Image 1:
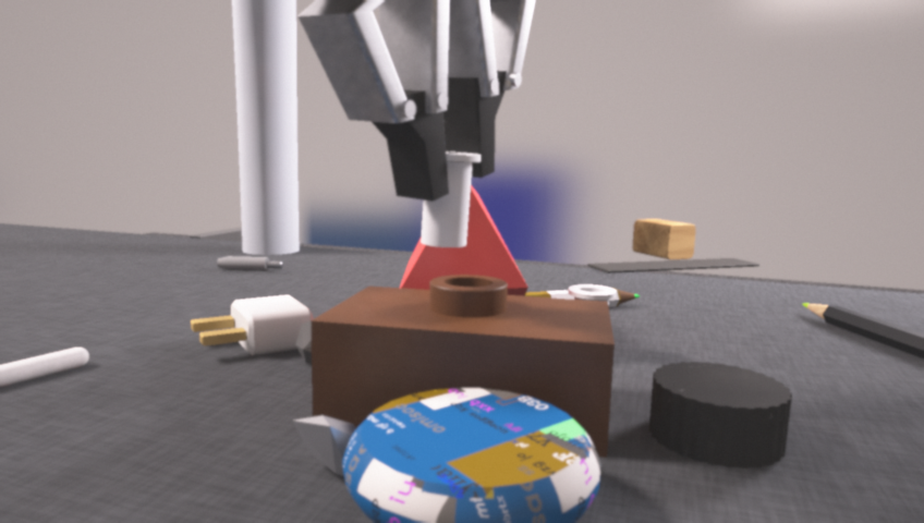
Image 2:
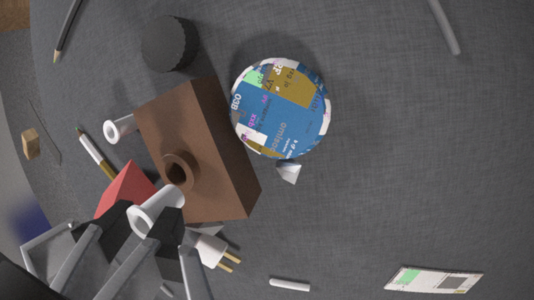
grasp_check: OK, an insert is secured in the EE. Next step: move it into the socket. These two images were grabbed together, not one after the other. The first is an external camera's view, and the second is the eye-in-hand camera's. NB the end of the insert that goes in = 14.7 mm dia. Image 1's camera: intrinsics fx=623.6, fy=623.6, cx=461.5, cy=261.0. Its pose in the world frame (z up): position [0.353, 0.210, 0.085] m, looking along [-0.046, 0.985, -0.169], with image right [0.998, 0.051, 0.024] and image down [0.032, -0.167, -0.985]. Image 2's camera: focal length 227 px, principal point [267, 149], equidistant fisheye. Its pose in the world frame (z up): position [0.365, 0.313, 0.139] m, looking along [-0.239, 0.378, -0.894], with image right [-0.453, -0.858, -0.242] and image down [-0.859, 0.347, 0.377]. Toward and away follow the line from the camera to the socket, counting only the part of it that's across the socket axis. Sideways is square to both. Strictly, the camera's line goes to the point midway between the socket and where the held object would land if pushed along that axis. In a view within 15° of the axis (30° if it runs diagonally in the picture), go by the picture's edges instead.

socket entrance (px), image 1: [468, 281]
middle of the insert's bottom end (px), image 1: [443, 243]
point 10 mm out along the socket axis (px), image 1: [469, 252]
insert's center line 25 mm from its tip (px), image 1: [448, 166]
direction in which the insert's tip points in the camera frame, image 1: [-0.07, 0.98, 0.20]
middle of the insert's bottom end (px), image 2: [173, 196]
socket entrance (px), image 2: [175, 174]
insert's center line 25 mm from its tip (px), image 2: [146, 220]
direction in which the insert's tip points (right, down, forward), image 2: [0.24, -0.32, 0.92]
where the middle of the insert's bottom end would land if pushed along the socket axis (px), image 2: [185, 184]
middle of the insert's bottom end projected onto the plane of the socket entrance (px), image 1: [442, 283]

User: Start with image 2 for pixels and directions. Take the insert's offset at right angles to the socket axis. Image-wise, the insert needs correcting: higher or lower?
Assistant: Higher

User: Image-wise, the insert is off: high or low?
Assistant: Low

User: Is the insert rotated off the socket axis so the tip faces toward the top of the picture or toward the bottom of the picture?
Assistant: down

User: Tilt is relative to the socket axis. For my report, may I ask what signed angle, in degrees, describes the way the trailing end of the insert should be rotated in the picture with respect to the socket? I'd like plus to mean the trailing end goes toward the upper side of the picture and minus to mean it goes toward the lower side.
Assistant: -2°

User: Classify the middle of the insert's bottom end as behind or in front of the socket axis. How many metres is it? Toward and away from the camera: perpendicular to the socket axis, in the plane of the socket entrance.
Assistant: in front, 0.001 m

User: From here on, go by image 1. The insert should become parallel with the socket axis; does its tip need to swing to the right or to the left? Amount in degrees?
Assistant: right, 3 degrees

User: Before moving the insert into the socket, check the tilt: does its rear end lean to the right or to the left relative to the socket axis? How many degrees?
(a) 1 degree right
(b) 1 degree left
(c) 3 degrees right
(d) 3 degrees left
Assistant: c
